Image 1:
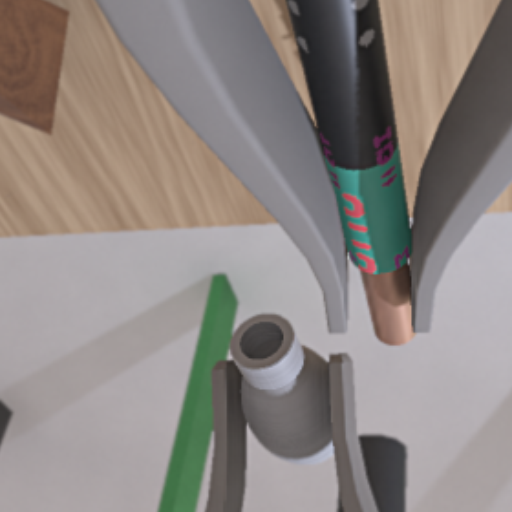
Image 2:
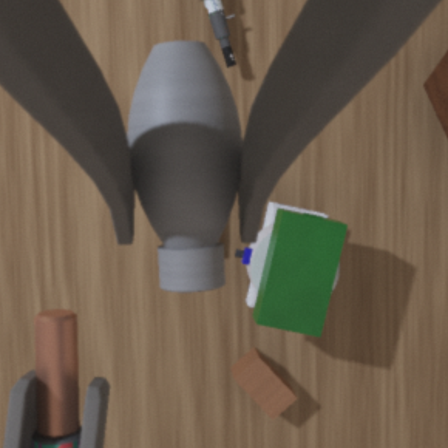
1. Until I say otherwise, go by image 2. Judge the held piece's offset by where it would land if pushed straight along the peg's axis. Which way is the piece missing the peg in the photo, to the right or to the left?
It's missing it to the right.

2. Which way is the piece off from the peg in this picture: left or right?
right

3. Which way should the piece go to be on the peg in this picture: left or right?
left

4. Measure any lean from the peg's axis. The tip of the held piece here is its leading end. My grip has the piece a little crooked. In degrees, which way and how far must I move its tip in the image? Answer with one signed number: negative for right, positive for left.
2°

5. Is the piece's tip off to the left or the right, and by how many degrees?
The right, 2°
